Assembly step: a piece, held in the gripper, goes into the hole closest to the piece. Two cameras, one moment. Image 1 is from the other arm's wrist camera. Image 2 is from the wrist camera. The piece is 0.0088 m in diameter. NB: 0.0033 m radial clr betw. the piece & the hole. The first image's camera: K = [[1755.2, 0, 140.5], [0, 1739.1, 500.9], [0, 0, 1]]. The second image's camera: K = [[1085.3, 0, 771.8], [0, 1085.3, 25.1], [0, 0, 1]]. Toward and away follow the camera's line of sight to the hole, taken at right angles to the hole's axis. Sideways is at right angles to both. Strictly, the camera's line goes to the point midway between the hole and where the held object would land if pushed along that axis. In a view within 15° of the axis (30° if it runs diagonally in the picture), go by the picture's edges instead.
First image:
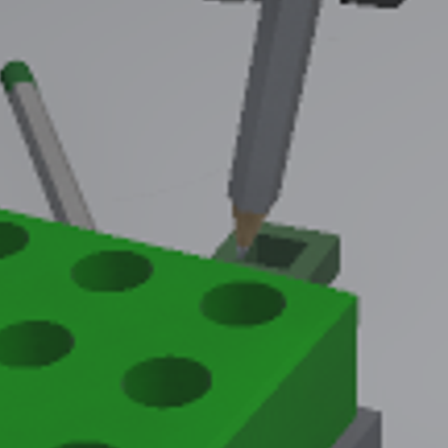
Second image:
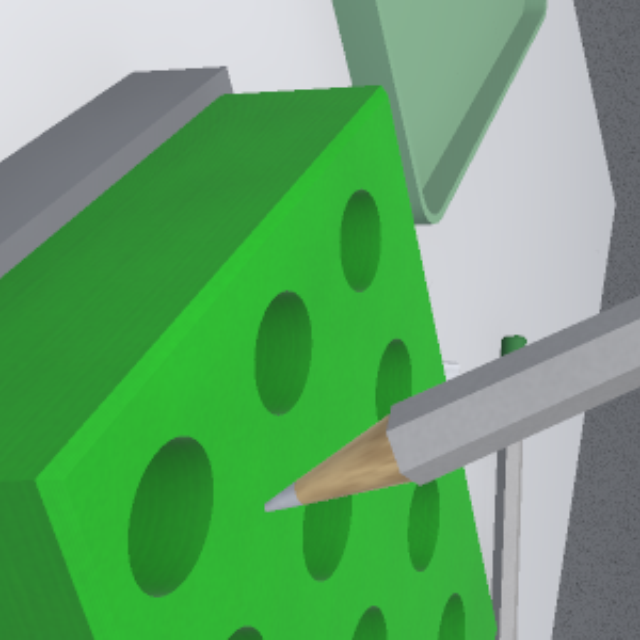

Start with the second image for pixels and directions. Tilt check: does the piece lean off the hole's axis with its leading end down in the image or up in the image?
down
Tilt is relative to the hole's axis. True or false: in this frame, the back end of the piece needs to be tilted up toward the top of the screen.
False
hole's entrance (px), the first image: (242, 303)
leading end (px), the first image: (240, 256)
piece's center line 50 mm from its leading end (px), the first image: (284, 39)
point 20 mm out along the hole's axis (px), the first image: (239, 204)
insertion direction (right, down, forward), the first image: [0.06, 0.78, 0.62]
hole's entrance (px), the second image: (173, 514)
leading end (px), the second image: (266, 507)
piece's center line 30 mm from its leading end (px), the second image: (533, 388)
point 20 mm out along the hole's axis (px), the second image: (361, 504)
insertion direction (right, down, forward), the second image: [-1.00, 0.06, 0.03]
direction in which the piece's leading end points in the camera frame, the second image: [-0.92, 0.39, -0.07]
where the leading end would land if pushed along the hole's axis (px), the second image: (174, 512)
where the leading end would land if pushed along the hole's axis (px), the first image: (242, 304)
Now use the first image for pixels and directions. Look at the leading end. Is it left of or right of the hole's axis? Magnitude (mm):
left, 0.1 mm
